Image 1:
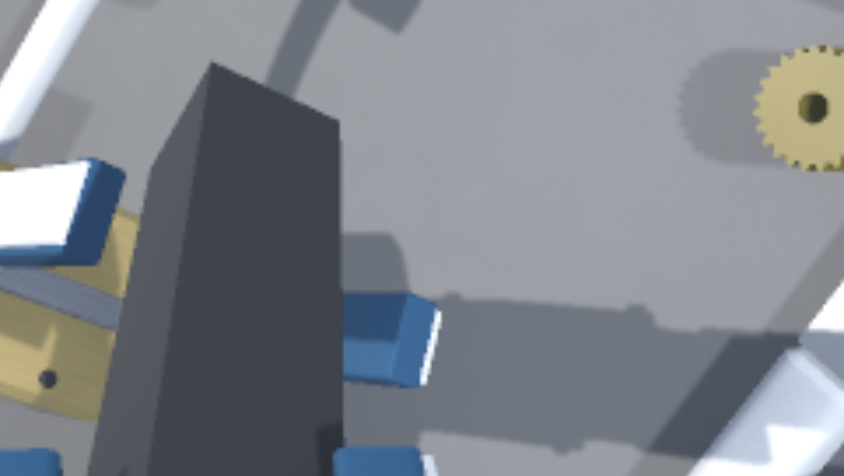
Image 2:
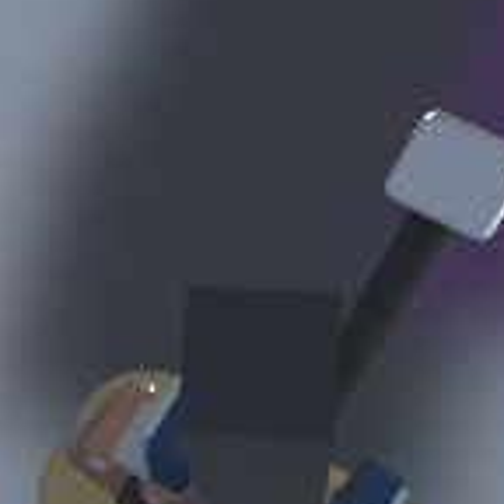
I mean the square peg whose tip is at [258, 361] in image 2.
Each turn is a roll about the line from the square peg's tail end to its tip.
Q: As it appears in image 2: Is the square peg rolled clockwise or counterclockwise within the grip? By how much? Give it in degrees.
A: 26.2° counterclockwise
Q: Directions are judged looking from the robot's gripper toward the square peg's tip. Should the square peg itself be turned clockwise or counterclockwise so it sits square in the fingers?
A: Counterclockwise
